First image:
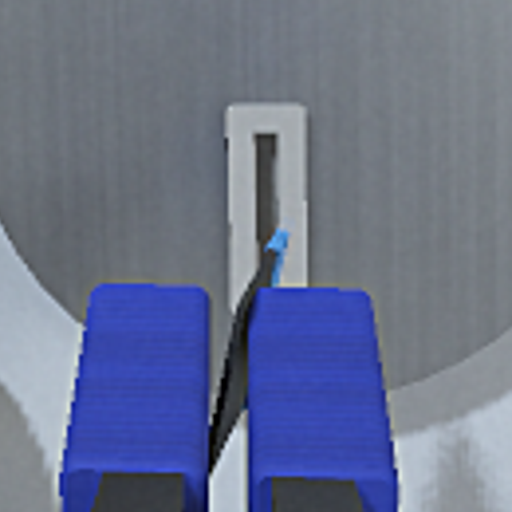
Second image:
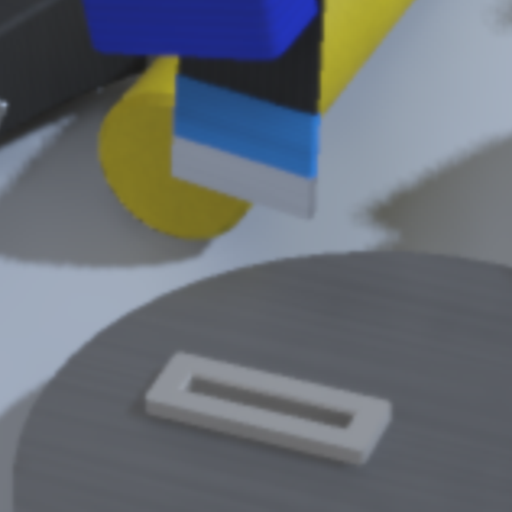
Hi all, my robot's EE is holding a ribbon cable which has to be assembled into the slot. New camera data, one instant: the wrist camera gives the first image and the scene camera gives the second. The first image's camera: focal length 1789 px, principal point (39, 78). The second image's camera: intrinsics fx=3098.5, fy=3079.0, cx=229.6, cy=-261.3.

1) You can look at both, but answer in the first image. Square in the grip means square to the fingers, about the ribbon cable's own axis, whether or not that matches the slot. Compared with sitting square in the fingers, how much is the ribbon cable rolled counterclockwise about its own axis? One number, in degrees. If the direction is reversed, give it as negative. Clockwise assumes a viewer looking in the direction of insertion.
-11
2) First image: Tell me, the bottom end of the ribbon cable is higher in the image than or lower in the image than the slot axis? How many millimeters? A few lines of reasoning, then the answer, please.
Tip at (273, 296), slot at (267, 211)
Gap along the axis ≈ 22.2 mm
Pushed straight in, it lands at (268, 232)
Its miss has a component of 20.7 px down in the image
Scale that way ≈ 9.41 px/mm
Offset = 20.7 / 9.41 = 2.2 mm
So: lower, 2.2 mm
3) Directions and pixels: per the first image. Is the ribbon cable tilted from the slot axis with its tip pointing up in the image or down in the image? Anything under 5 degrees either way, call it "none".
none
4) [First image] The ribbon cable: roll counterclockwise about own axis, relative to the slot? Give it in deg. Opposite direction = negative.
-13
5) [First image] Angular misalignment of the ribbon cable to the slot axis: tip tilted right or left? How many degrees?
right, 10 degrees
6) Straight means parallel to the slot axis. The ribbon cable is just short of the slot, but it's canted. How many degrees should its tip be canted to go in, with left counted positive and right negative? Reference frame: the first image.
+10°
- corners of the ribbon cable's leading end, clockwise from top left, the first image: (284, 216), (296, 220), (262, 373), (250, 370)
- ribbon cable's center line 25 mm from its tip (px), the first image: (223, 391)
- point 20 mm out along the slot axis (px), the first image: (271, 265)
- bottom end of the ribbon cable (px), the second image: (242, 195)
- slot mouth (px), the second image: (267, 400)
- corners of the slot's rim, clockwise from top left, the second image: (192, 374), (353, 412), (344, 426), (182, 388)
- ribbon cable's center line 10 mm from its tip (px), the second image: (247, 93)
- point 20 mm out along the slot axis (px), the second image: (265, 221)
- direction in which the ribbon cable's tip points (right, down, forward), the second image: [-0.04, 0.96, 0.27]
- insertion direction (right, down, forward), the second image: [0.02, 0.91, 0.42]
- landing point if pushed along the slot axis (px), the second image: (245, 395)
